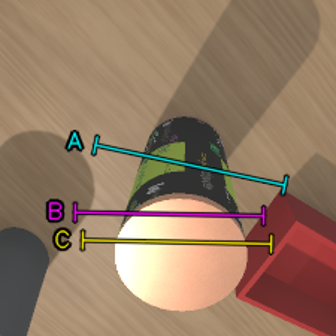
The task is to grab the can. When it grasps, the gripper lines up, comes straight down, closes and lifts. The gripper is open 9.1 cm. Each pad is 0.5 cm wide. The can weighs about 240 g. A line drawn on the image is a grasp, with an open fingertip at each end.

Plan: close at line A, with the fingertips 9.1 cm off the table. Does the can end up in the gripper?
No
